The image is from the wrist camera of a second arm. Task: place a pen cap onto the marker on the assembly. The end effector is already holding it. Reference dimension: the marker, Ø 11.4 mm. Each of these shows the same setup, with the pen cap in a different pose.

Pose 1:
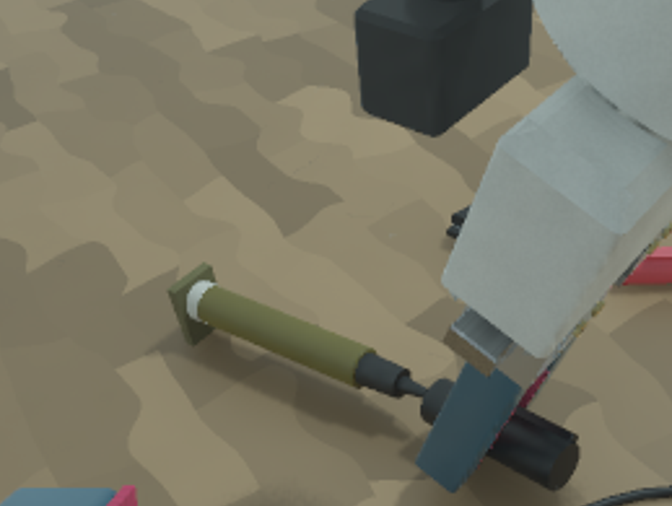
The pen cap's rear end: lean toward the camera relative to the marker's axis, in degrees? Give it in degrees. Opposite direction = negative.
4

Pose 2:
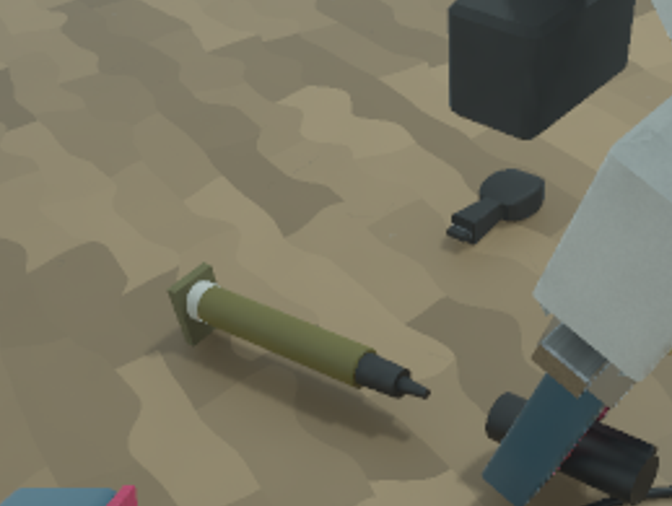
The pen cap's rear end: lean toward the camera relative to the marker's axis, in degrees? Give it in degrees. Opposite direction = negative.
3

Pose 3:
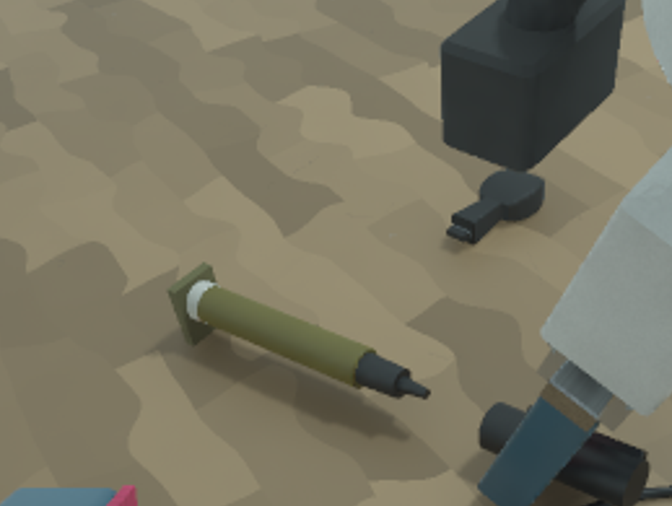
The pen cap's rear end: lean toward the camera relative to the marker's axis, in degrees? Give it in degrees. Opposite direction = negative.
3

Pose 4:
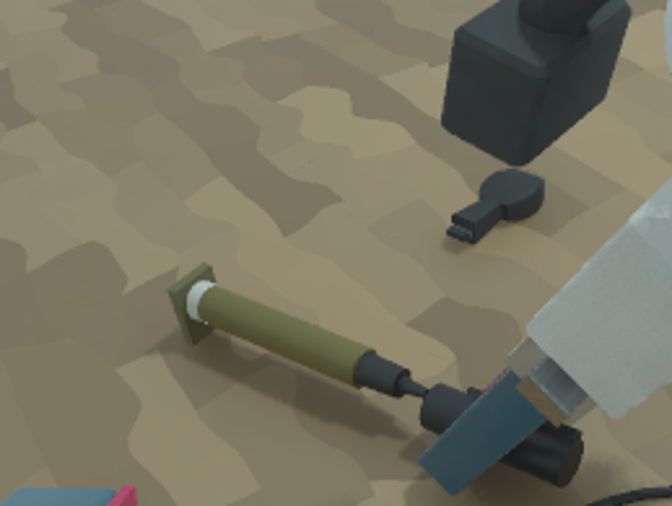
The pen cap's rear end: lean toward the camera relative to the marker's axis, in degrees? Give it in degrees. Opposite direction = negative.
0

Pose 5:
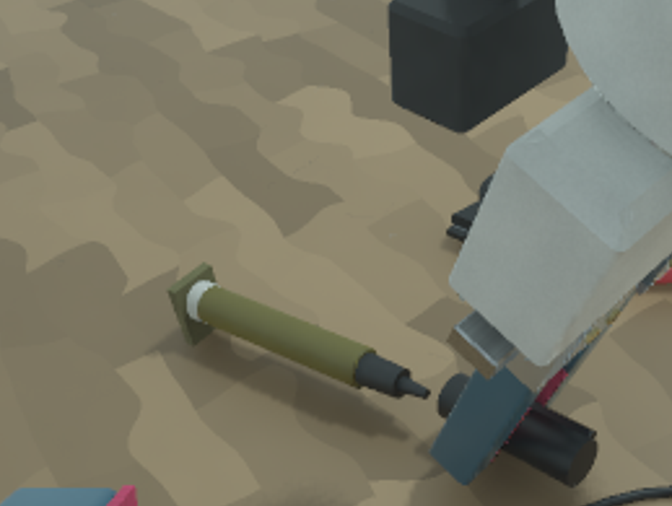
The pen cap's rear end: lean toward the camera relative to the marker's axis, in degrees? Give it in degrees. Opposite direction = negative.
3

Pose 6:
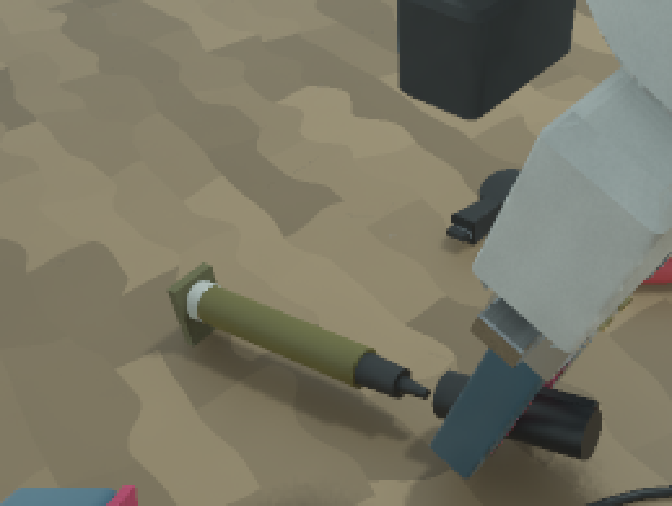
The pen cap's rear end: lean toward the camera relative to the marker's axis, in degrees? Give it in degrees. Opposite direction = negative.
-1

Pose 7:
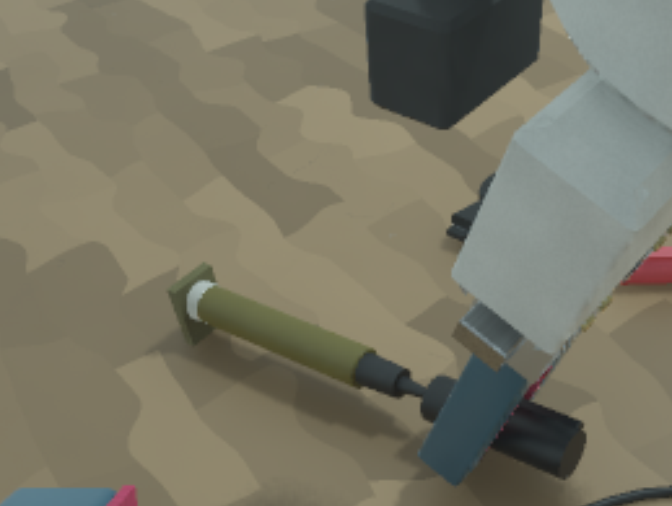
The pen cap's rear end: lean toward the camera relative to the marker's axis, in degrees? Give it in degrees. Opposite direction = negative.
0

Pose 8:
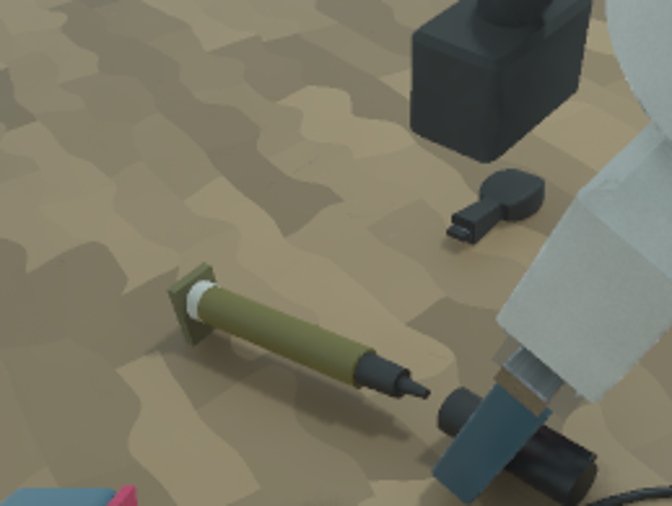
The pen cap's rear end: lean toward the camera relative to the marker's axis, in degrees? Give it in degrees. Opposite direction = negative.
0
